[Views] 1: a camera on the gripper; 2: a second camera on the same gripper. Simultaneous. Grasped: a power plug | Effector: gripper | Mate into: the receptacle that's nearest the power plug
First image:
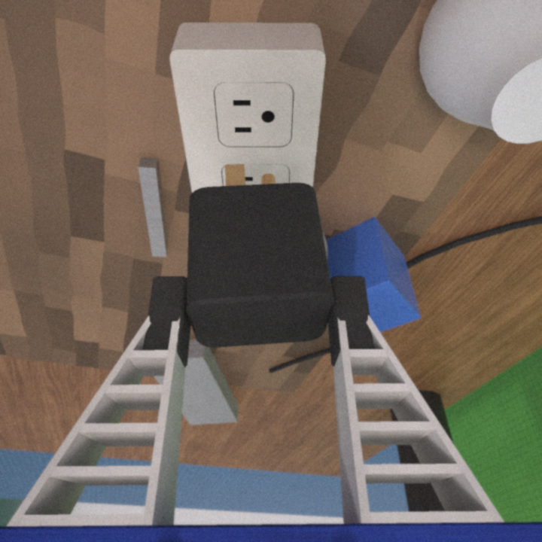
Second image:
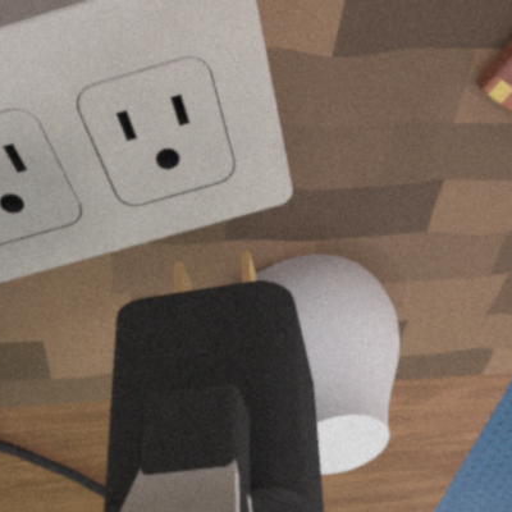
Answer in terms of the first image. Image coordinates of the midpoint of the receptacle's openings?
[254, 116]
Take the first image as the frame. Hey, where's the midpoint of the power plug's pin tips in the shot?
[250, 178]
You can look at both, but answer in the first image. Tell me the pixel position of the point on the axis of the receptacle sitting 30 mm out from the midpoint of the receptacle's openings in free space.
[253, 158]
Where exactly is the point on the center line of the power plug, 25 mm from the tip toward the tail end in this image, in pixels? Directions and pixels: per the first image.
[255, 237]
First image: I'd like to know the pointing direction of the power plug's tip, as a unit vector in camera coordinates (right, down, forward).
[-0.08, -0.85, 0.52]
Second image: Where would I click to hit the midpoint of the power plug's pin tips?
[221, 284]
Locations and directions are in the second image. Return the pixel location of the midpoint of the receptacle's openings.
[160, 137]
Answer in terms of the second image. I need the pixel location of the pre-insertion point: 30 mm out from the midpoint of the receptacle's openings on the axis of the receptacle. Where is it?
[173, 222]
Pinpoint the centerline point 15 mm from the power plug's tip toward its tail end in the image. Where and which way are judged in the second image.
[222, 347]
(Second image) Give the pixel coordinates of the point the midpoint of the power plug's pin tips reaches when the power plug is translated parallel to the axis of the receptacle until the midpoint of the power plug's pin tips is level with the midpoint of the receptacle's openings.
[191, 127]
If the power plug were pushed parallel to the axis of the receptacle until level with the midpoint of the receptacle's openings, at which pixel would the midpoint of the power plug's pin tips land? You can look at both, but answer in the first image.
[253, 100]
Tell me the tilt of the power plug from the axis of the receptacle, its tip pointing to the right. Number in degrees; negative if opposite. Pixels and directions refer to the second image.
7.8
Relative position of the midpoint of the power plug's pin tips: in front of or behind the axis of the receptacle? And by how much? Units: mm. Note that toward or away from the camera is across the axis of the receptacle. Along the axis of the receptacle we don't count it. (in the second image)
1.3 mm in front
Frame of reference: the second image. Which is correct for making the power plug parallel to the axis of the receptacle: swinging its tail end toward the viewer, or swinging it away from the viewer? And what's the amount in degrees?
5.1° toward
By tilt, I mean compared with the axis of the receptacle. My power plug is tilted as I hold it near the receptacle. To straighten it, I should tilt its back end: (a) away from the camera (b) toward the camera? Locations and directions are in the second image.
b
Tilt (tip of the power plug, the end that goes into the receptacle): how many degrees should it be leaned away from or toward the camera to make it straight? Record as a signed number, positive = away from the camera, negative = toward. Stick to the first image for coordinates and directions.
8.2°
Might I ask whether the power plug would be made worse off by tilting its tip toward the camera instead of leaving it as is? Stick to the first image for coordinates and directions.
Yes
